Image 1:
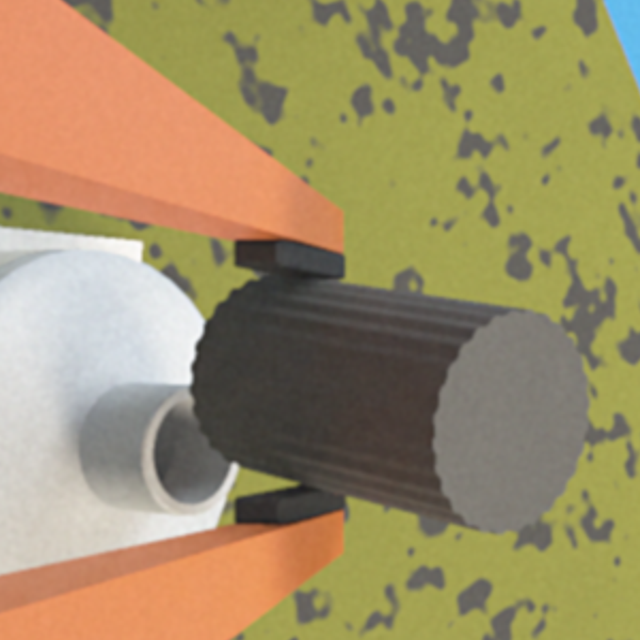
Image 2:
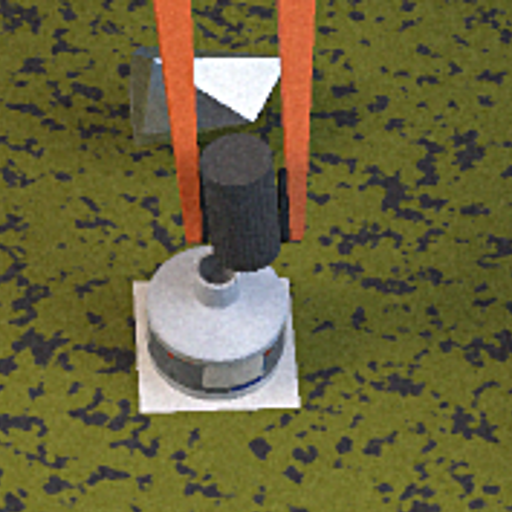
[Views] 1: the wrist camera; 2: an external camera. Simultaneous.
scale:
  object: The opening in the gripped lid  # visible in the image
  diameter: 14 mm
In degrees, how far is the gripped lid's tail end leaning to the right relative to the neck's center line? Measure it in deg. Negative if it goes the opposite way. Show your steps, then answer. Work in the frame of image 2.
Leading end at (246, 246)
30 mm back along its center line: (236, 164)
If it were straight, that would be at (250, 173)
The difference has a component of 13.3 px to the left
At about 3.85 px/mm, that's 13.3 / 3.85 = 3.5 mm
Its tail end leans asin(3.5 / 30) = 7° that way, so its leading end points to the right
=> -7

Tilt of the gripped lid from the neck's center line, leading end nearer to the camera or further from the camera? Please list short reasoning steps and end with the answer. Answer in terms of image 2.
Leading end at (246, 246)
30 mm back along its center line: (236, 164)
If it were straight, that would be at (250, 173)
The difference has a component of 9.0 px further from the camera
At about 3.07 px/mm, that's 9.0 / 3.07 = 2.9 mm
Its tail end leans asin(2.9 / 30) = 6° that way, so its leading end points nearer to the camera
=> nearer

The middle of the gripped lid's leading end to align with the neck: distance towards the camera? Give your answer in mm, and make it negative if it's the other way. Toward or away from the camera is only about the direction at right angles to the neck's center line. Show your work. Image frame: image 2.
Image 2: leading end at (246, 246), neck at (217, 268)
Image 1: leading end at (271, 372), neck at (194, 450)
Let g be the gap along the axis, d the offset away from image 2's camera, and s the offset to the right in image 2
s ≈ 7.9 mm
In image 2 it looks 6.1 mm out along the axis: 0.61 g + 0.79 d - 0.01 s = 6.1
In image 1 it looks 6.4 mm out along the axis: 0.68 g - 0.73 d + 0.01 s = 6.4
Solving: g = 9.7 mm, d = 0.4 mm
=> 0.4
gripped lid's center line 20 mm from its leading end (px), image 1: (417, 402)
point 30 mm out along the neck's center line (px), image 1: (432, 468)
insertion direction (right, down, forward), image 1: [-0.83, -0.02, 0.56]
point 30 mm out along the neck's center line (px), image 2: (218, 197)
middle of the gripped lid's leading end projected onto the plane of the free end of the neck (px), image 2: (246, 269)
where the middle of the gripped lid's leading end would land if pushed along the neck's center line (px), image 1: (199, 369)
